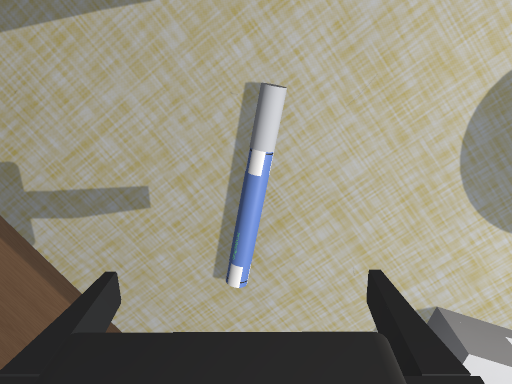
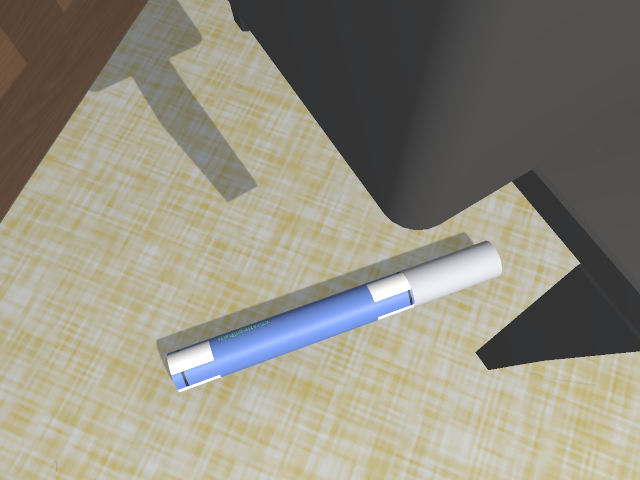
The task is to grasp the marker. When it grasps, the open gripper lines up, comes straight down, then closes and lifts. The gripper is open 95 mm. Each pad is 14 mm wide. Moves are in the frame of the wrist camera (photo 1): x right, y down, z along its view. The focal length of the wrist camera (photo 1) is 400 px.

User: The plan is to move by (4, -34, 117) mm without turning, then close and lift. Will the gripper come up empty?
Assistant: No.

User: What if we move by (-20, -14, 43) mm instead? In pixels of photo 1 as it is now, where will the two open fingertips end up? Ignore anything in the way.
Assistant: (109, 238) and (302, 236)

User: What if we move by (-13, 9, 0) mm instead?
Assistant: (84, 309) and (331, 308)

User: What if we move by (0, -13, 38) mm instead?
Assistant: (146, 241) and (345, 239)
